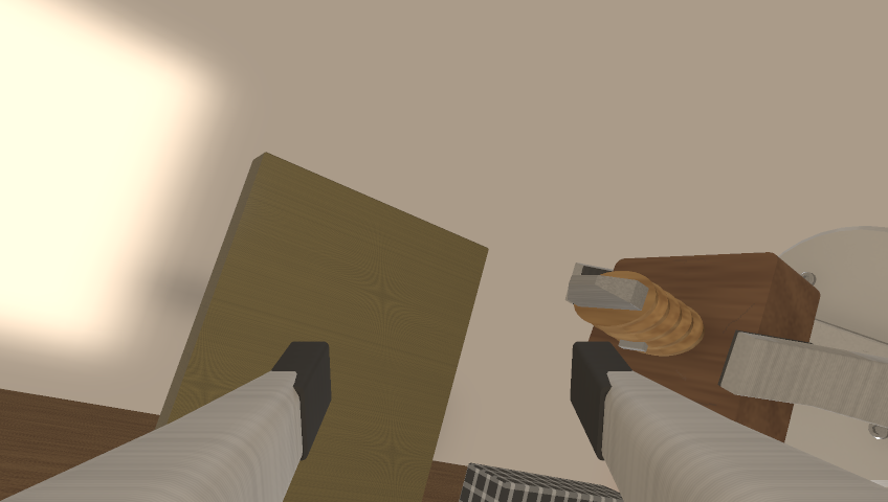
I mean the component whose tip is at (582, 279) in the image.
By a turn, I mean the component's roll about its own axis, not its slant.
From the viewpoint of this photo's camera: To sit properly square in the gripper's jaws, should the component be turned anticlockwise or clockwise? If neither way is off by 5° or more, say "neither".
Clockwise
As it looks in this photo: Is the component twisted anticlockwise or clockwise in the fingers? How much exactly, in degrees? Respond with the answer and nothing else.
17° anticlockwise
